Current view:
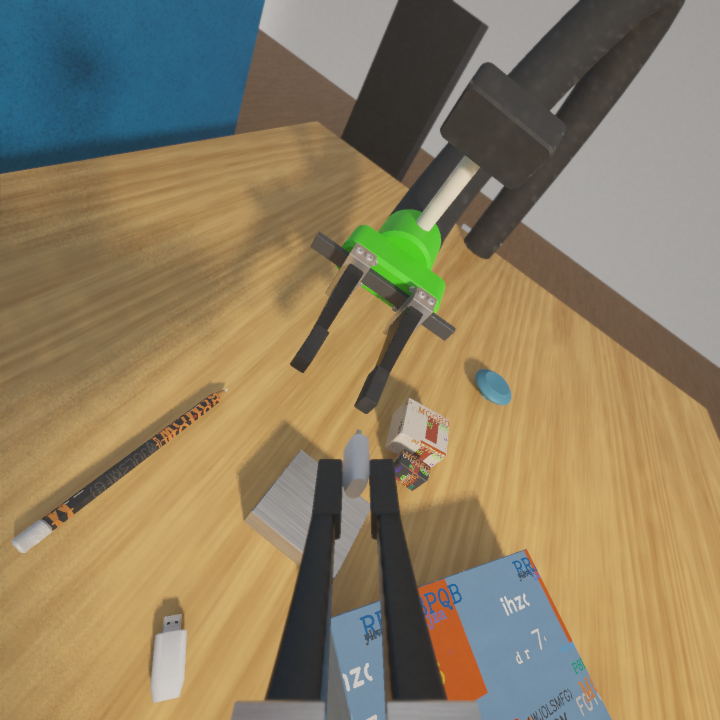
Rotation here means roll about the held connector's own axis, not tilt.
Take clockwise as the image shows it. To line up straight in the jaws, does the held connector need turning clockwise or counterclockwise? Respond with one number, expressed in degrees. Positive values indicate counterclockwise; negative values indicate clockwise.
28

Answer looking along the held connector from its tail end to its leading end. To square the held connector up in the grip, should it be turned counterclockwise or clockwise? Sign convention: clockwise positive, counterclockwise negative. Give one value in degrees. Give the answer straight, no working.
-28
